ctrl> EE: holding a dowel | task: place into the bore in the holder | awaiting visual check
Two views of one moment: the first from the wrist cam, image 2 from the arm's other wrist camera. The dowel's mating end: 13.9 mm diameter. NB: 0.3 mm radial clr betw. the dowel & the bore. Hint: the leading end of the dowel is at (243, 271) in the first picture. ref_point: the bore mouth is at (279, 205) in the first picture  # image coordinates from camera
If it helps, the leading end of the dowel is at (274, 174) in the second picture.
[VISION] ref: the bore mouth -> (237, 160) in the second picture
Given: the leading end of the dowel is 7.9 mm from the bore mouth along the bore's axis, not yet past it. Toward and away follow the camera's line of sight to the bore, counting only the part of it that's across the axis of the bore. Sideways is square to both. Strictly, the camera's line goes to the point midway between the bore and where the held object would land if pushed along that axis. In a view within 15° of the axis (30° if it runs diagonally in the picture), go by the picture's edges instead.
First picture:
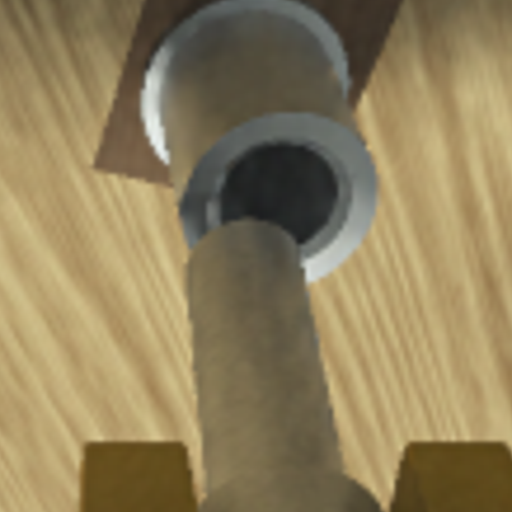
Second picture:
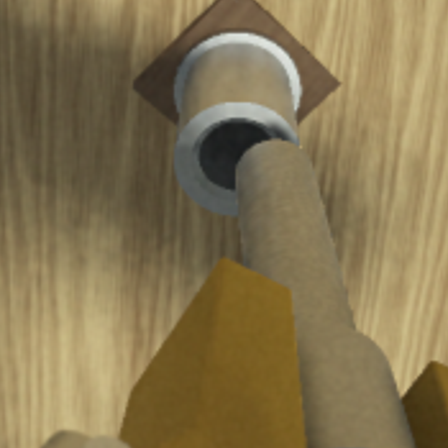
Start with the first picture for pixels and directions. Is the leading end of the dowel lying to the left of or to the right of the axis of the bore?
left
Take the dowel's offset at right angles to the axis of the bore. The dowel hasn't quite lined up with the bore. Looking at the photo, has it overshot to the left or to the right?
It has overshot to the left.
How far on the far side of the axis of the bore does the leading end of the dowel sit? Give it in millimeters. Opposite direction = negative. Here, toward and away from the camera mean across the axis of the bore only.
2.4
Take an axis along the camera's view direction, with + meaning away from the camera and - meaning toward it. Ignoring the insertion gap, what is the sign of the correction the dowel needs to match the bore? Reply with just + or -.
-
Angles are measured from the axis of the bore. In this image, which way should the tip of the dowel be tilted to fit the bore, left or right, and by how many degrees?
Left, 3 degrees
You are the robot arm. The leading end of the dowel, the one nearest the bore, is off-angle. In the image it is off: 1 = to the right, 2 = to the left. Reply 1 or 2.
1
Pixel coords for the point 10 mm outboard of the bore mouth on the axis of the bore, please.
(292, 246)
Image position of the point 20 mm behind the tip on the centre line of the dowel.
(257, 366)
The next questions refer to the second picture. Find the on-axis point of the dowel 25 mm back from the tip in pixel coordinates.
(290, 262)
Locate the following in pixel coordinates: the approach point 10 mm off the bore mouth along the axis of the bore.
(237, 188)
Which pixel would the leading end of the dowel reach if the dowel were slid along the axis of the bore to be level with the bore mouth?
(272, 153)
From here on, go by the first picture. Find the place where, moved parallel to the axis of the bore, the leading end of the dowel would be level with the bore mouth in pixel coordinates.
(234, 238)
